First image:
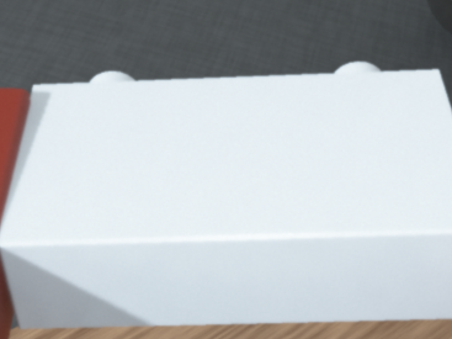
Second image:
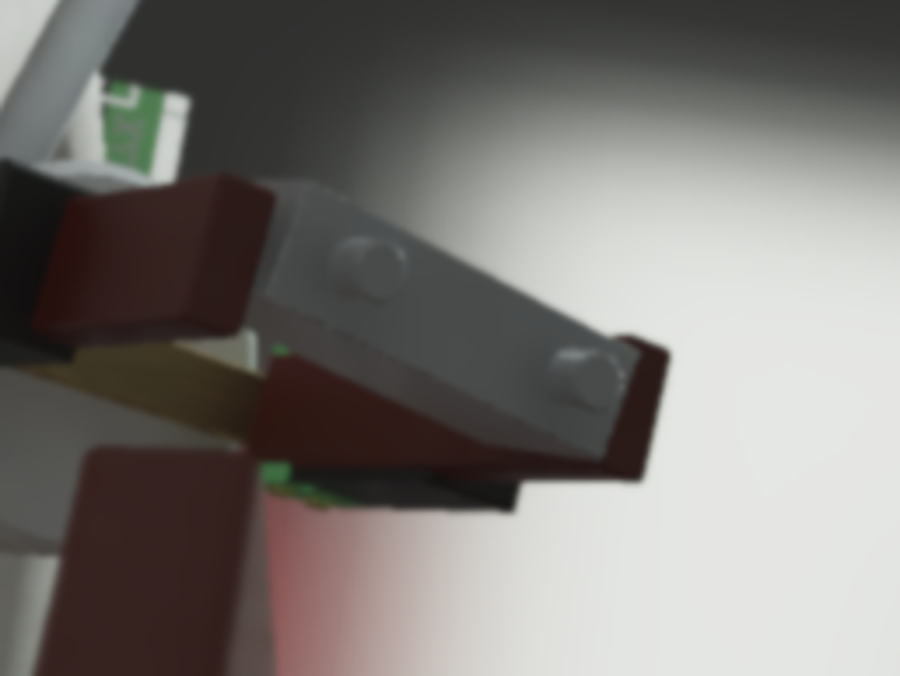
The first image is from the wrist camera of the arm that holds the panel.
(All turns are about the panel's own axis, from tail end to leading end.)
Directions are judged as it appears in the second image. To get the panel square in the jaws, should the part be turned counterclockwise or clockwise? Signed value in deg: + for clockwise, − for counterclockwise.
-5

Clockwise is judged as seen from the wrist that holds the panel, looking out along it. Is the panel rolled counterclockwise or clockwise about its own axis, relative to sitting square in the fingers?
counterclockwise

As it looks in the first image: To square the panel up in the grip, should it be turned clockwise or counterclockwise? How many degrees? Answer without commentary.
clockwise, 5°

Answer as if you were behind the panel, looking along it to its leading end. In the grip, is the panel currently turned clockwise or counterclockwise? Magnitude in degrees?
counterclockwise, 5°
